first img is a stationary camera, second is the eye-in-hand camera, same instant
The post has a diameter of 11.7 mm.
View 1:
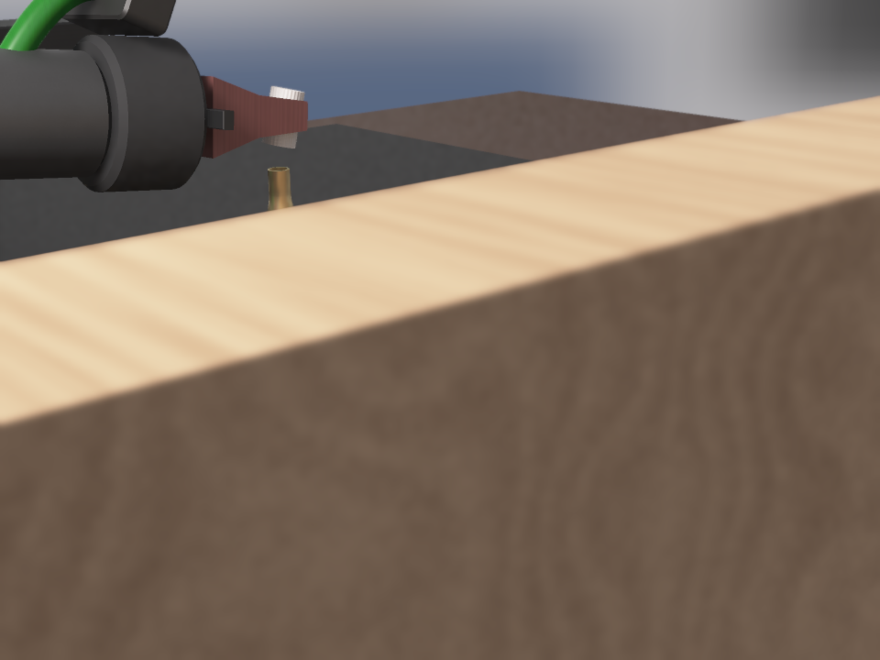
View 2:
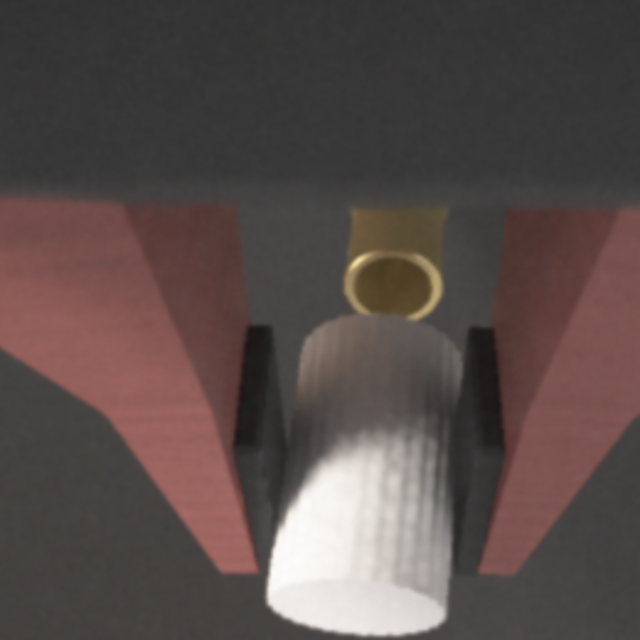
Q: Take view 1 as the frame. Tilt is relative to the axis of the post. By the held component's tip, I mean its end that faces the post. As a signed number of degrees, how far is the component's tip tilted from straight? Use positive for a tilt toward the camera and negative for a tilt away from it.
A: +5.8°
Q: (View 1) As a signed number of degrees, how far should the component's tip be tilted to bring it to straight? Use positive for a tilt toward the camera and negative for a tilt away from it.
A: -5.8°
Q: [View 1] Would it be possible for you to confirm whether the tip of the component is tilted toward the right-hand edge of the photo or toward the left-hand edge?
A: It is tilted toward the left-hand edge.
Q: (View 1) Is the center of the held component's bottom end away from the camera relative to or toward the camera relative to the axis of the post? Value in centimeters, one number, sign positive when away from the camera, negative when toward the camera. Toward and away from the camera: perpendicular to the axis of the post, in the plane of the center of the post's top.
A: 0.0
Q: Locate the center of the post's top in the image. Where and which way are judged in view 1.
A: (278, 168)
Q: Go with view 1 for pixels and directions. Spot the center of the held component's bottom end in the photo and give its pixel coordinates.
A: (278, 145)
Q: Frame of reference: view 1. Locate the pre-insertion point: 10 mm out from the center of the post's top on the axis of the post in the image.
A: (277, 150)
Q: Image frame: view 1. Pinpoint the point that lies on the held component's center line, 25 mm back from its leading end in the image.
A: (286, 97)
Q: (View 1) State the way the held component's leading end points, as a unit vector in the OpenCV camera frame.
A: [-0.19, 0.96, 0.19]
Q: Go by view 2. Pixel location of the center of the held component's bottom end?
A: (382, 359)
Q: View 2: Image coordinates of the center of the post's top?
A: (392, 288)
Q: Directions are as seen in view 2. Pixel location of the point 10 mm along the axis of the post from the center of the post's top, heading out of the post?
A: (389, 341)
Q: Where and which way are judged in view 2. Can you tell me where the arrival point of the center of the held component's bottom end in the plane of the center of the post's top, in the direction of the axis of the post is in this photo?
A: (387, 291)
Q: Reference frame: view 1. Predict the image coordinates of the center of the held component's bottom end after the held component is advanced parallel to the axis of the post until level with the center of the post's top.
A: (279, 168)
